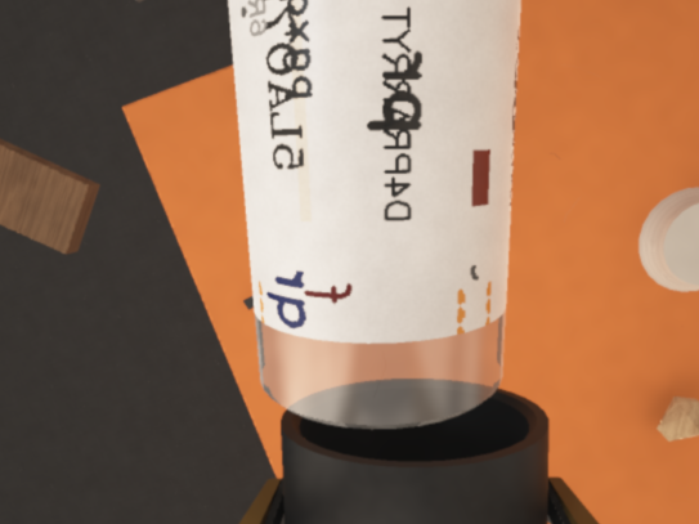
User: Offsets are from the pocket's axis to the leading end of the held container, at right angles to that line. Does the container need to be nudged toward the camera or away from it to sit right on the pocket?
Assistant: Away from it
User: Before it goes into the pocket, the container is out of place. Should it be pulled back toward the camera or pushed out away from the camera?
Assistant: Pushed out
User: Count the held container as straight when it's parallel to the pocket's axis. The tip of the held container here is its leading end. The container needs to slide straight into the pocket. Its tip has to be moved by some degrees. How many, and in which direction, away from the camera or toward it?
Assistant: 9 degrees, toward the camera.
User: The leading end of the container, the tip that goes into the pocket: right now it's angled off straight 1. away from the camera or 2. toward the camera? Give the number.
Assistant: 1
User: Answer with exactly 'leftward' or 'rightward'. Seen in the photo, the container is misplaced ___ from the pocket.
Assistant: leftward
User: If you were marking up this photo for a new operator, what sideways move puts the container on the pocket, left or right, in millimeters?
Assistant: Right, 9 mm
